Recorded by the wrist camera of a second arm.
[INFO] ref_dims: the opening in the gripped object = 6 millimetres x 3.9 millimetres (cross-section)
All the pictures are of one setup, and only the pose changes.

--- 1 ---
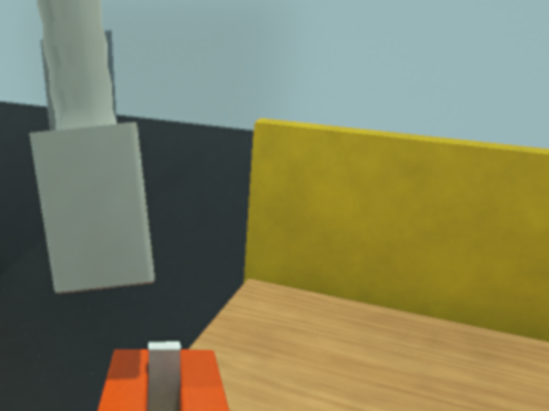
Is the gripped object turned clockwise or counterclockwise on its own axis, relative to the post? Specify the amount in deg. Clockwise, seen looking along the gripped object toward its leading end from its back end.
0°

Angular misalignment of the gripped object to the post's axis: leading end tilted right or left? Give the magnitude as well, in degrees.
6° right
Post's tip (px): (164, 345)
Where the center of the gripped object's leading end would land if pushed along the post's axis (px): (109, 343)
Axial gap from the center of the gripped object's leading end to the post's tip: 11 mm

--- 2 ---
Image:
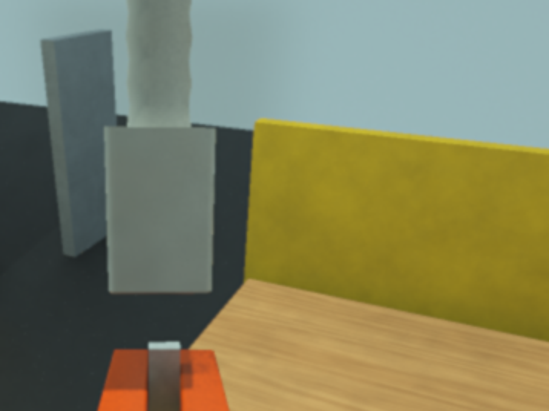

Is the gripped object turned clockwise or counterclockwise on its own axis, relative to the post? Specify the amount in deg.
0°

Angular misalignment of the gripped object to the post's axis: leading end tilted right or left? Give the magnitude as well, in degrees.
0°
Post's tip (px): (164, 345)
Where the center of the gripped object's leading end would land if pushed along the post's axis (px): (159, 348)
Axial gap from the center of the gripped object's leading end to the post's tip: 12 mm

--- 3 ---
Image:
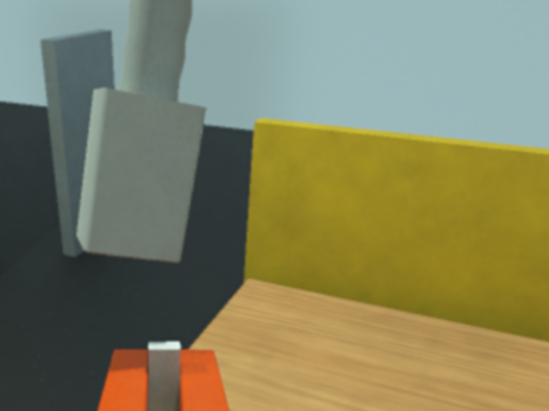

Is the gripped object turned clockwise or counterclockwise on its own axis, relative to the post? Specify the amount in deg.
11° counterclockwise

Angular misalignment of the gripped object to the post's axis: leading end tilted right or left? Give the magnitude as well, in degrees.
9° left
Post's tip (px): (164, 345)
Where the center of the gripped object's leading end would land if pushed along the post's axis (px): (128, 338)
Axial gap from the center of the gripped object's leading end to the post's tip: 16 mm
